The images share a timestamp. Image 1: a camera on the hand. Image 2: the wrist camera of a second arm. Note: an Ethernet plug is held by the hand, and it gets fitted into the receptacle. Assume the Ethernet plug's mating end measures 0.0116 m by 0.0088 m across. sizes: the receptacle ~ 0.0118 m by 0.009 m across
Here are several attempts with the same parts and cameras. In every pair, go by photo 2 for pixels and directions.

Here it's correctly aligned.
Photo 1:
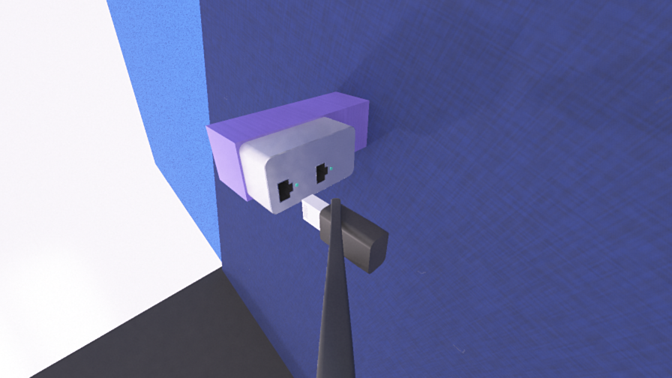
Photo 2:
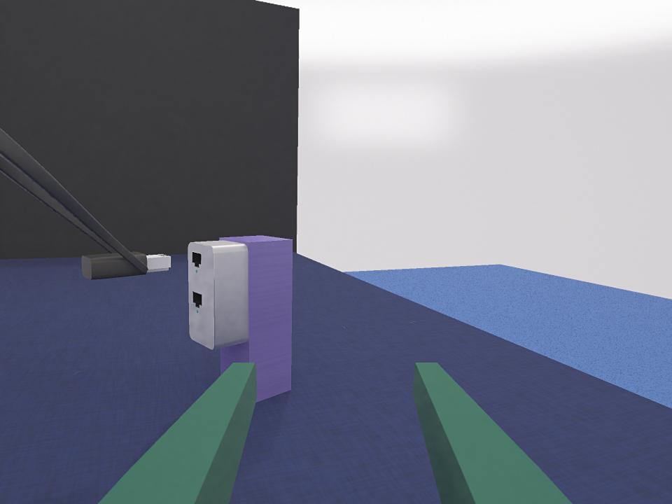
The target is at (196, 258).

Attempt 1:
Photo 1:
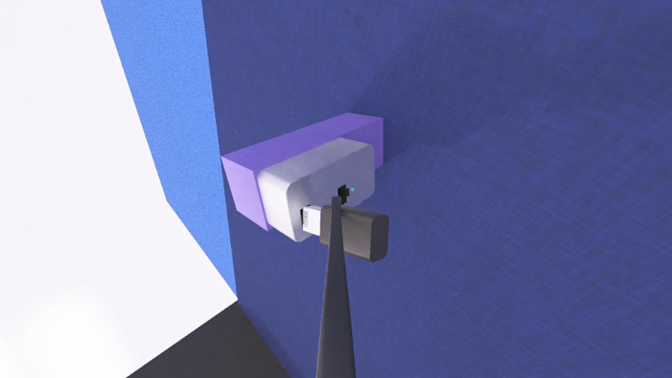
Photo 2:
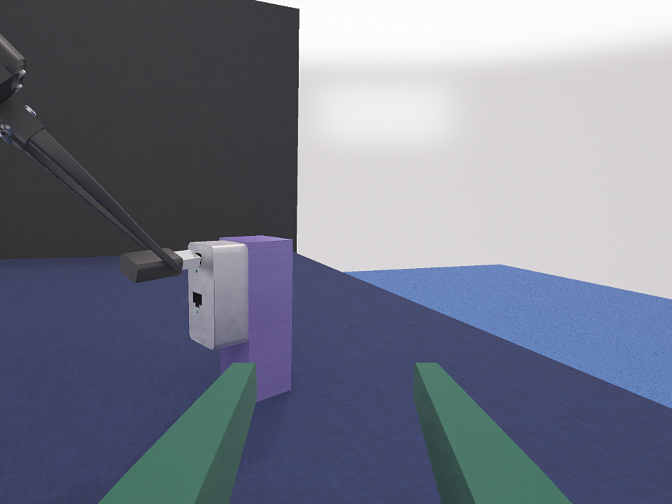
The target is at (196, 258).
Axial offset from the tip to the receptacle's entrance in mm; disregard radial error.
1.2 mm

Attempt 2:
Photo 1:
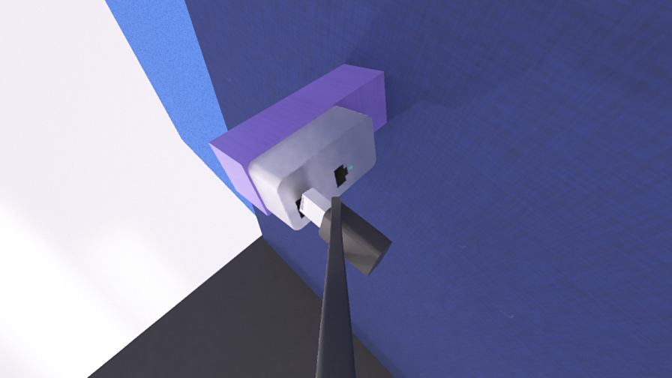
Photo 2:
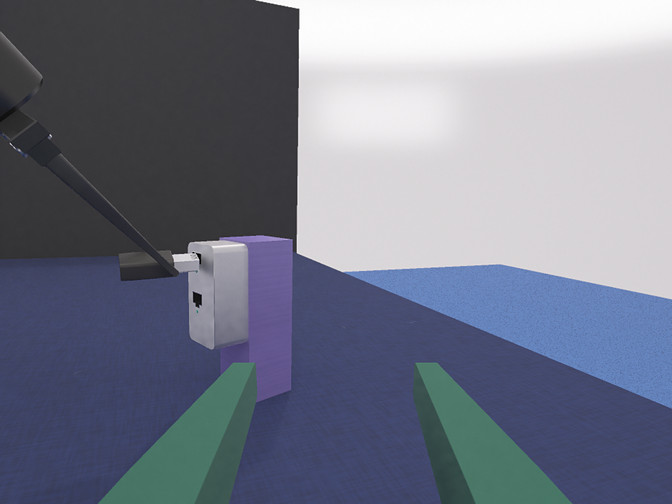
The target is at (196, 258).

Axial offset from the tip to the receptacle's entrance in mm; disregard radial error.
2.0 mm

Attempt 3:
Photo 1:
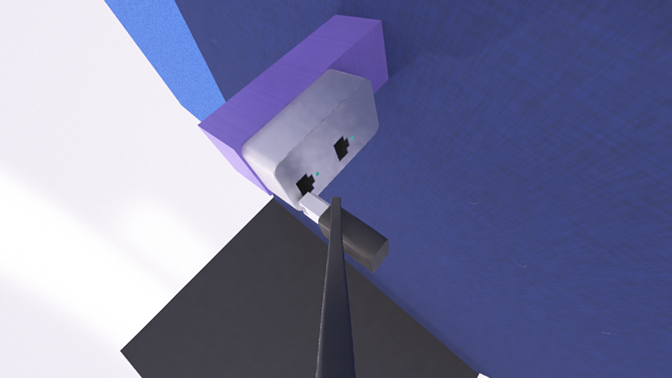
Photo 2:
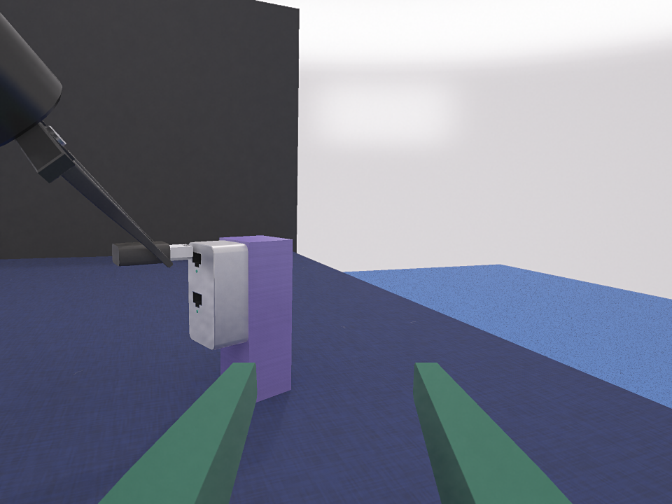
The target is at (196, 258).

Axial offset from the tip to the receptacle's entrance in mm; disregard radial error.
0.7 mm

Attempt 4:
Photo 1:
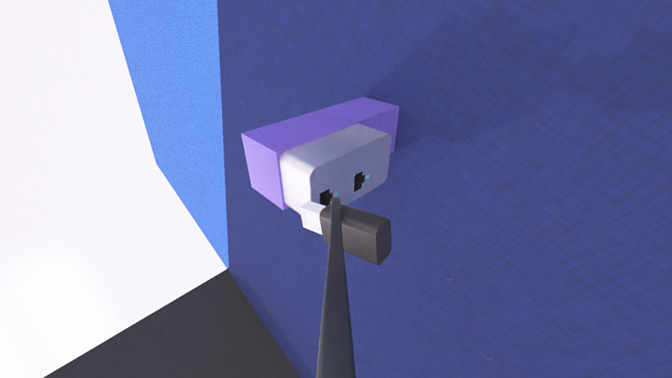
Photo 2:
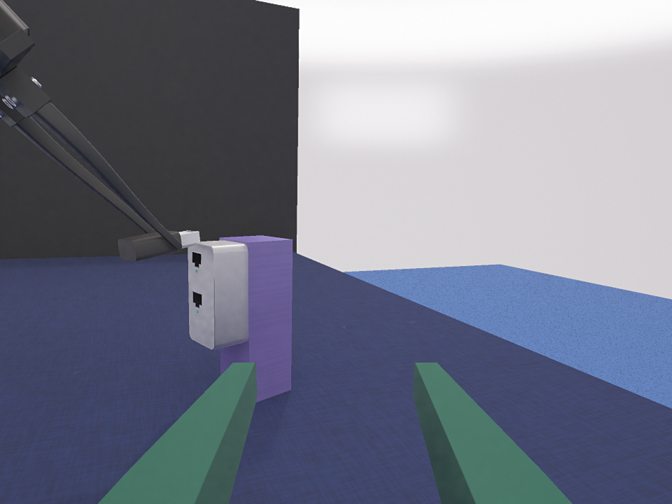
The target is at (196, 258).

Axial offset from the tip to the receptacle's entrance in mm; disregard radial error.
1.4 mm
